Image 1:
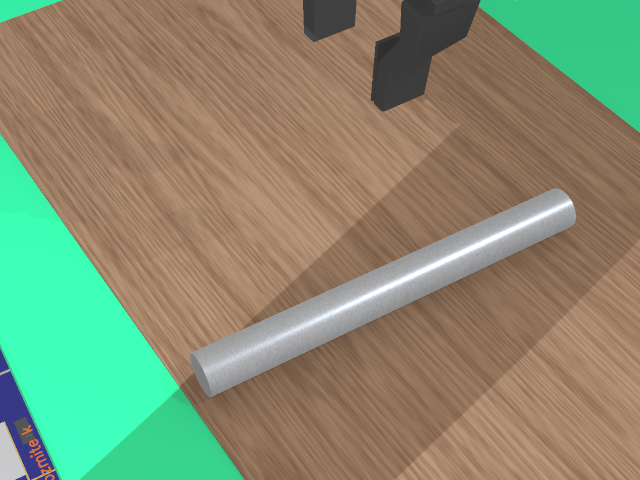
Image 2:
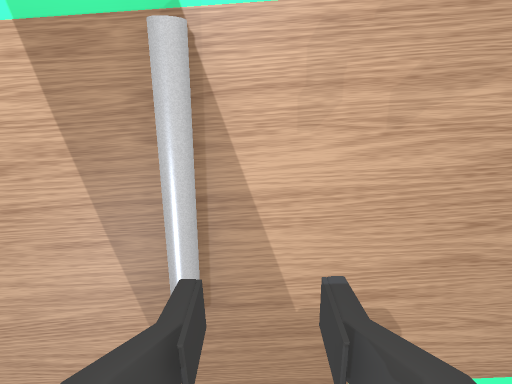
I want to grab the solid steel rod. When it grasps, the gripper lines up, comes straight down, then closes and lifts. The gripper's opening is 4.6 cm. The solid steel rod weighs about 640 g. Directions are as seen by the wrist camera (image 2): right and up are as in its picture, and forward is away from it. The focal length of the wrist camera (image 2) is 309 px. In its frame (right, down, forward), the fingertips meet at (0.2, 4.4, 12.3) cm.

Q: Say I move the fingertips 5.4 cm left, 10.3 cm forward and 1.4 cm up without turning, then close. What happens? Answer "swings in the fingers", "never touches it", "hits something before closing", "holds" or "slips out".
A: holds

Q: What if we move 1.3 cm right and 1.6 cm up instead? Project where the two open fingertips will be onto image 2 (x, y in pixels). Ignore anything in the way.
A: (236, 262) and (352, 260)

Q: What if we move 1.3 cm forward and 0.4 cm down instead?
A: (208, 301) and (313, 299)
